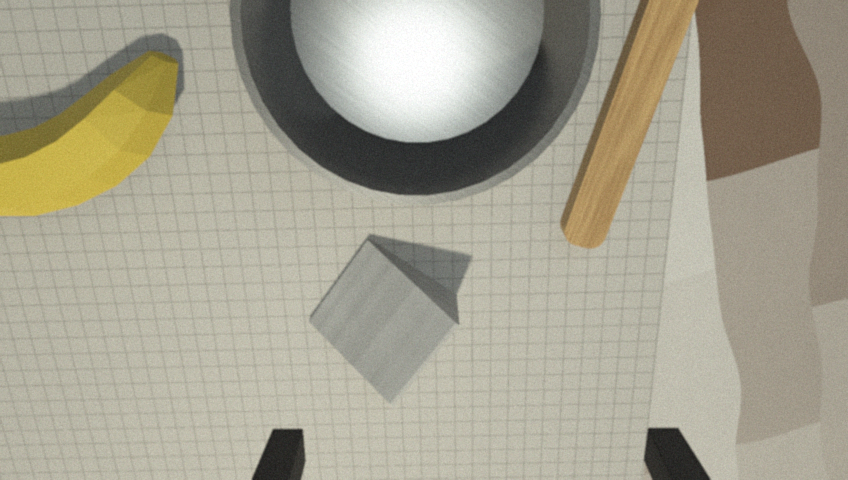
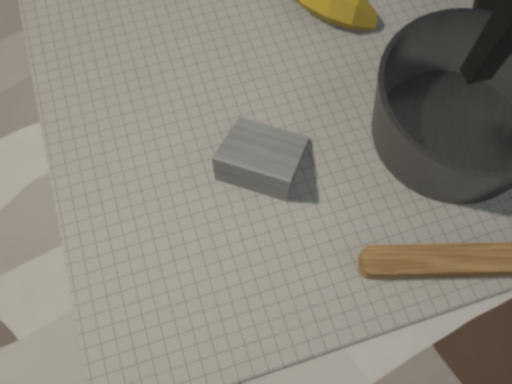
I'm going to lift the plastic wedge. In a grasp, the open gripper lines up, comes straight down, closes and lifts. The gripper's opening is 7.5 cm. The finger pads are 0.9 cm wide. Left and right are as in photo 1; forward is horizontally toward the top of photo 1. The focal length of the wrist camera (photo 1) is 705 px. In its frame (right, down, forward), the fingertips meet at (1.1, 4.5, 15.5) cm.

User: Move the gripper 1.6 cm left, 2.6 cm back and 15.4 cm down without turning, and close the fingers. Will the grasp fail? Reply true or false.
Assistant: true

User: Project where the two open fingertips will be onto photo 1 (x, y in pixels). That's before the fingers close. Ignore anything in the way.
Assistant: (328, 270) and (499, 269)

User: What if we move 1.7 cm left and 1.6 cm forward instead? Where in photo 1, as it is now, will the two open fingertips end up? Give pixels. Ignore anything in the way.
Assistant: (221, 381) and (576, 380)

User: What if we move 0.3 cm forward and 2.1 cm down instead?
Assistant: (317, 380) and (622, 379)

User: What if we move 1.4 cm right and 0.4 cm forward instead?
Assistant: (369, 431) and (714, 430)
